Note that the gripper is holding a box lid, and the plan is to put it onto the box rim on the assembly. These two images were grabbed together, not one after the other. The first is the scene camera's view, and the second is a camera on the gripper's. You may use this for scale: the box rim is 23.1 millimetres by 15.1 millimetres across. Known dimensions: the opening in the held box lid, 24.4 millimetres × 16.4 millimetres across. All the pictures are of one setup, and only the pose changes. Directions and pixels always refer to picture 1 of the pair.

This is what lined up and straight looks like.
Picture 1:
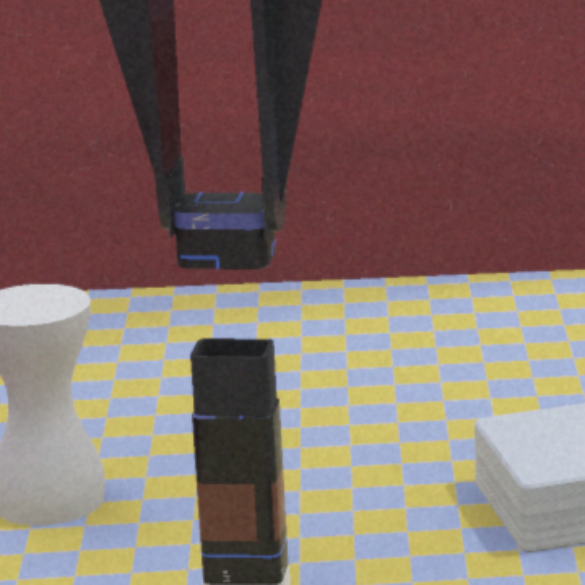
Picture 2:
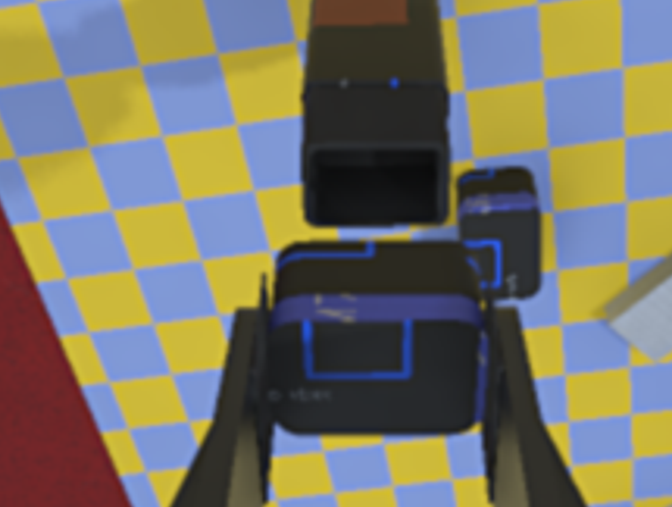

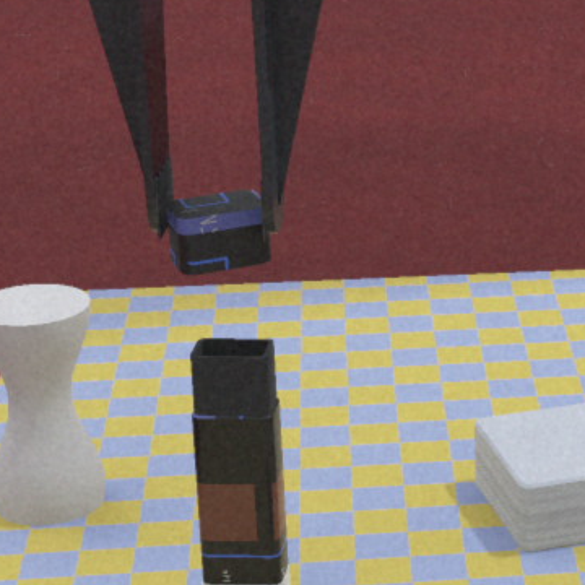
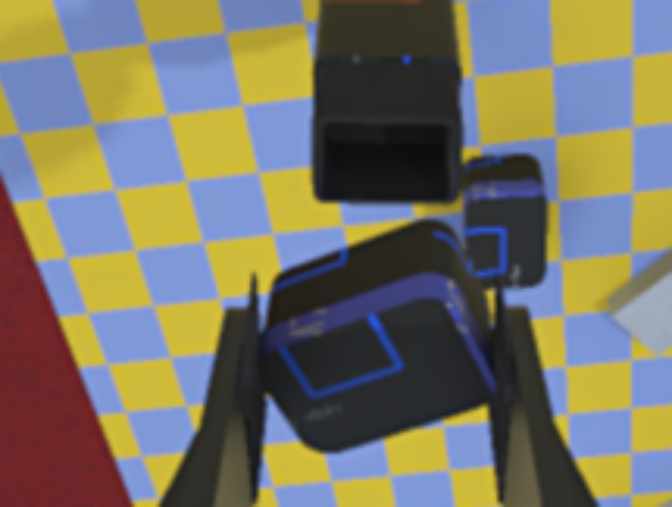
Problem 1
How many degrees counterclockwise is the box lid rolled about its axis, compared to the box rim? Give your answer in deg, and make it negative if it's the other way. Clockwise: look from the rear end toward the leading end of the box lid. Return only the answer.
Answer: +26
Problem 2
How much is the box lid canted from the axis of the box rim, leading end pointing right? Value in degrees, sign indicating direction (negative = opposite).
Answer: +1
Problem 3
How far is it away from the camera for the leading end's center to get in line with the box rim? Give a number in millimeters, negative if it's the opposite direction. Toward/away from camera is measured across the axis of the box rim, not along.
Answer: +3
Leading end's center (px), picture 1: (221, 260)

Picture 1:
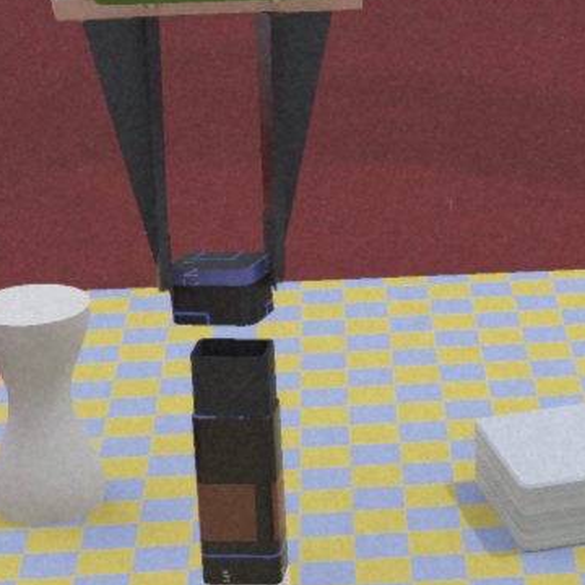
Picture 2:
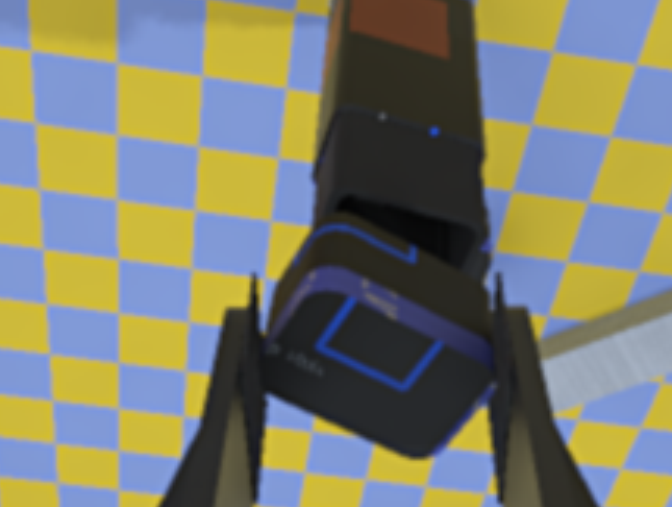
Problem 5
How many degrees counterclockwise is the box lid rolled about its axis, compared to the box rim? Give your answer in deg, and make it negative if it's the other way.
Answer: -12
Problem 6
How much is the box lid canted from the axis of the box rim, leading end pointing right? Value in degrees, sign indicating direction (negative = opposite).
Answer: +3
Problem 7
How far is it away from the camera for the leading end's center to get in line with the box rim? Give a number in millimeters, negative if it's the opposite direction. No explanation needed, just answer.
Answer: +1
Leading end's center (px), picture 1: (224, 316)
